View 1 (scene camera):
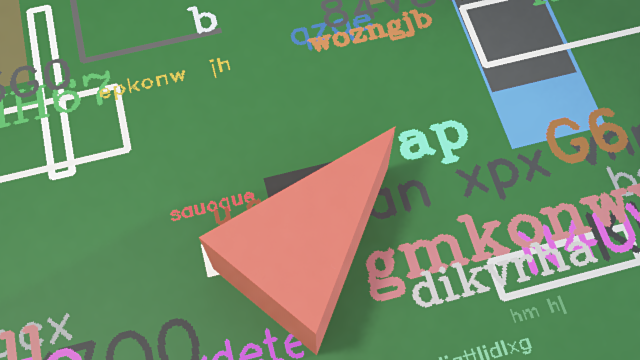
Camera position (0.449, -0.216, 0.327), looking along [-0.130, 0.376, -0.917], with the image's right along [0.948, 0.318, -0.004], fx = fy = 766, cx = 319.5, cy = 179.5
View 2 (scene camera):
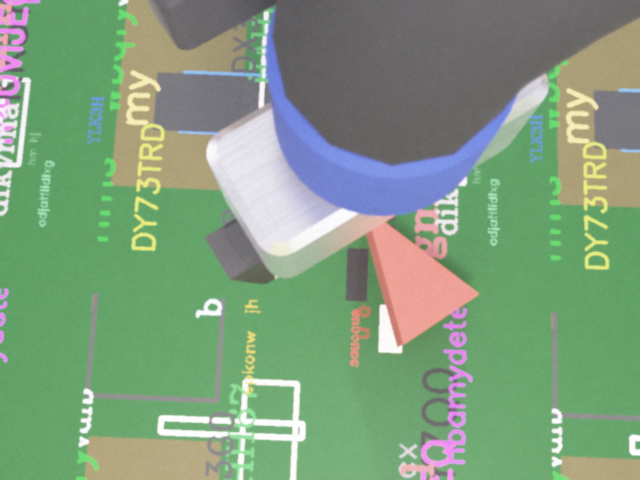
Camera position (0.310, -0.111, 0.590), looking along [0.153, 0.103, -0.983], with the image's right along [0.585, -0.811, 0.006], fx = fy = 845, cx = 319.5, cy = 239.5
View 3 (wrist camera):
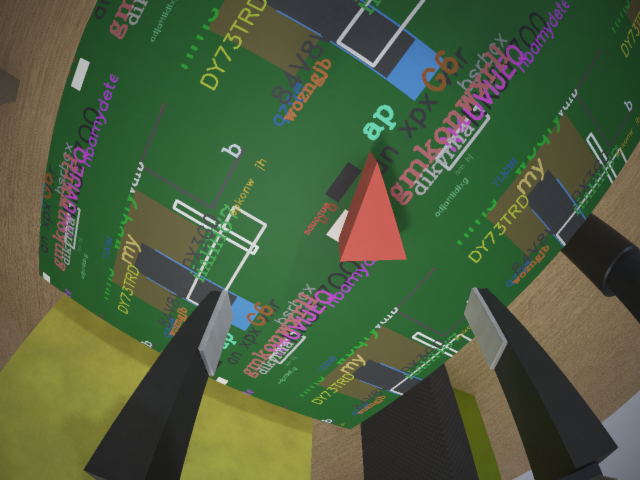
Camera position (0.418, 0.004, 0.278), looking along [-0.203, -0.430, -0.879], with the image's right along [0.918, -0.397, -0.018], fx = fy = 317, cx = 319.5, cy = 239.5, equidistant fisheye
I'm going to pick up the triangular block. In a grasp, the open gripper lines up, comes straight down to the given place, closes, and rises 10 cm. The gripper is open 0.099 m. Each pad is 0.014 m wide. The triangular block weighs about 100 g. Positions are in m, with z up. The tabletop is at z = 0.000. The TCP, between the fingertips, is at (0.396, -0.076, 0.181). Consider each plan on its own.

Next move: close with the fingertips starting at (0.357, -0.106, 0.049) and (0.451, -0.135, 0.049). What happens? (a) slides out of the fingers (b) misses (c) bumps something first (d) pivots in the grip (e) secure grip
b

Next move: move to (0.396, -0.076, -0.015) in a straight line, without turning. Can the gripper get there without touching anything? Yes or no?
No

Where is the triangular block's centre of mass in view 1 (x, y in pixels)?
(306, 245)

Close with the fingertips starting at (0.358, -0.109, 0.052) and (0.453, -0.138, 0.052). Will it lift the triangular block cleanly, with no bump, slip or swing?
No.

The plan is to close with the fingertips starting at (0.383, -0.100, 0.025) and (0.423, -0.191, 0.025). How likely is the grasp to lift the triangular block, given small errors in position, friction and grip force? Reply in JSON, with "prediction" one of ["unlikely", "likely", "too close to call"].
{"prediction": "too close to call"}
